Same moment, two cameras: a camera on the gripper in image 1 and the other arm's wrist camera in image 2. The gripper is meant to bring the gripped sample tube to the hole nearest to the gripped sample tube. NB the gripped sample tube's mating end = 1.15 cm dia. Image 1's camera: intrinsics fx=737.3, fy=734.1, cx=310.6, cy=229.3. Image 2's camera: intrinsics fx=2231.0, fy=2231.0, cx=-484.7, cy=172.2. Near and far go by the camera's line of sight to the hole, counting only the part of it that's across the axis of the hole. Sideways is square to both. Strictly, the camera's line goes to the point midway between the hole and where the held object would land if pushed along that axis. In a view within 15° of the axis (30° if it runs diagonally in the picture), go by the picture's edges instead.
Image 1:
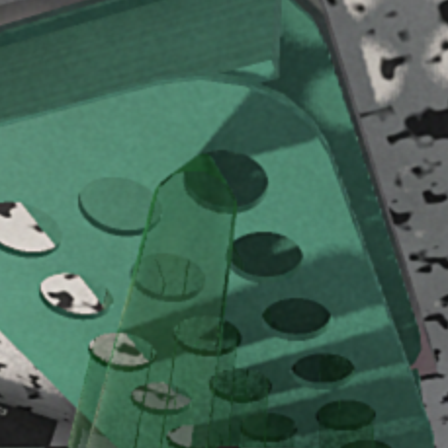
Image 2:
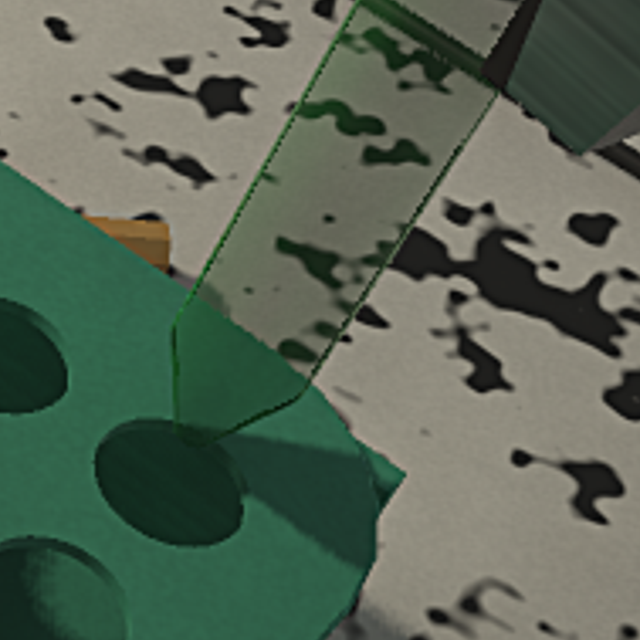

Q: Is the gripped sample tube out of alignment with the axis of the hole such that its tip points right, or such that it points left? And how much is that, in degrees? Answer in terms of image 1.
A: Right, 1°

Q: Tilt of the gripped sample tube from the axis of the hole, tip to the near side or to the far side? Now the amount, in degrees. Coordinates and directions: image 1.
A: Far side, 4°

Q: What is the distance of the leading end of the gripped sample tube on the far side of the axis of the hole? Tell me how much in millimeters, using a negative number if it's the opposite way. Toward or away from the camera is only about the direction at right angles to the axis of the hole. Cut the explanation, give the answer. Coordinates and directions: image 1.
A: -3.9

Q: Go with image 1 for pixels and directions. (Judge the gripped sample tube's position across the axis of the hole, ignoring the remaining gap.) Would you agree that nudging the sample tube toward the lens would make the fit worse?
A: Yes

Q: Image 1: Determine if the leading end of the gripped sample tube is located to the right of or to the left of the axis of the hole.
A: Left

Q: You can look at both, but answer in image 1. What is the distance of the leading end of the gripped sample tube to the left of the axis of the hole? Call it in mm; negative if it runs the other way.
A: 3.7

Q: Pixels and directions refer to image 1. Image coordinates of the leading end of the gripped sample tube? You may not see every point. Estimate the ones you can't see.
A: (203, 161)

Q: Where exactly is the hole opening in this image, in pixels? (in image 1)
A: (226, 183)

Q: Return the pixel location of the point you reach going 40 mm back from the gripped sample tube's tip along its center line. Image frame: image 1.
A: (161, 381)

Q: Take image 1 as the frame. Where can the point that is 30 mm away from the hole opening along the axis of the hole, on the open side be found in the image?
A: (207, 345)

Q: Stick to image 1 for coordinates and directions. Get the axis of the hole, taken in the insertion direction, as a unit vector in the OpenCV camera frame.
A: [0.00, -0.71, 0.70]

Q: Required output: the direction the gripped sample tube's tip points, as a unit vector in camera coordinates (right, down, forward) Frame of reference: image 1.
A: [0.00, -0.65, 0.76]

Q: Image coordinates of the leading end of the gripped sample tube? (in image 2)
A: (191, 434)

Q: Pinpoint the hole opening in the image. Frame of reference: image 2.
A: (171, 481)

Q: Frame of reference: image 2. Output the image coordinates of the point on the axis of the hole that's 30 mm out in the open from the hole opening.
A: (303, 241)

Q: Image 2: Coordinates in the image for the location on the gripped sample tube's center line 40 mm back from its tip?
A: (403, 84)

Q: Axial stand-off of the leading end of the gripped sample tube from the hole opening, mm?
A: 0.3 mm

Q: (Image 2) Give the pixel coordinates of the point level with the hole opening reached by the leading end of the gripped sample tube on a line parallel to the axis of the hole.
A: (190, 436)

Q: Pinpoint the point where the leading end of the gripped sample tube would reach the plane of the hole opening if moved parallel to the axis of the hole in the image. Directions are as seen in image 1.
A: (203, 160)
